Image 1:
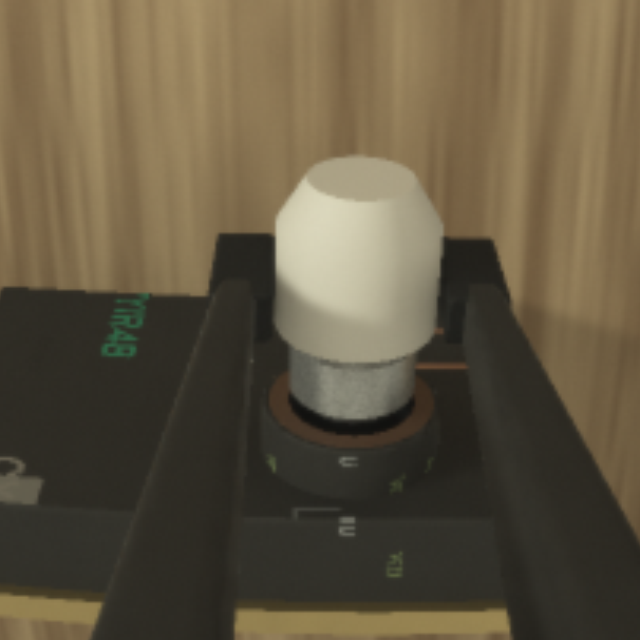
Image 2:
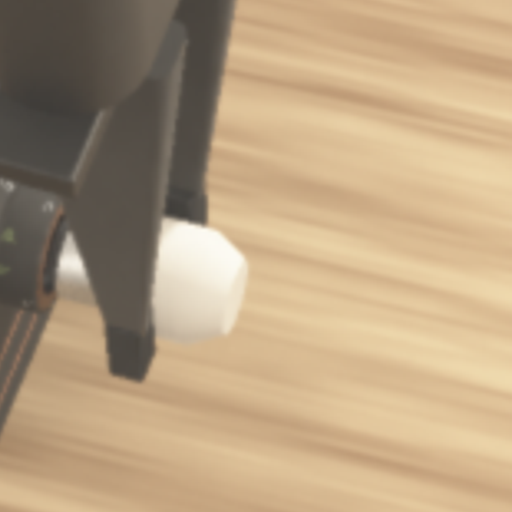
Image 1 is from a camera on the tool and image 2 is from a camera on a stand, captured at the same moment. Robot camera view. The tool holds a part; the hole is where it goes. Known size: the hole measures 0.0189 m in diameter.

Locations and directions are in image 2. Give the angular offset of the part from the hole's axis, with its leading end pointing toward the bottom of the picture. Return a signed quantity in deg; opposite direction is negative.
0.0
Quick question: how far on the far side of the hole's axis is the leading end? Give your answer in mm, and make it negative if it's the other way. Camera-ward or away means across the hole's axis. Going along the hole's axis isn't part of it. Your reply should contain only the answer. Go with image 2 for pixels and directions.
0.0
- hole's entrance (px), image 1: (351, 399)
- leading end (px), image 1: (351, 398)
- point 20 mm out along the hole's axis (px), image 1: (357, 285)
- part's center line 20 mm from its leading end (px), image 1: (356, 284)
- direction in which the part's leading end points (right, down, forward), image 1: [-0.03, 0.96, 0.28]
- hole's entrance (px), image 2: (58, 249)
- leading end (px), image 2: (59, 249)
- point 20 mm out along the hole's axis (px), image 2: (154, 275)
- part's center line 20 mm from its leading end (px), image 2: (154, 275)
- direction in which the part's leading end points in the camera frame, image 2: [-0.95, -0.26, 0.19]
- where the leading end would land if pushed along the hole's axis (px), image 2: (59, 249)
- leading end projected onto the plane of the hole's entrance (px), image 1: (351, 399)
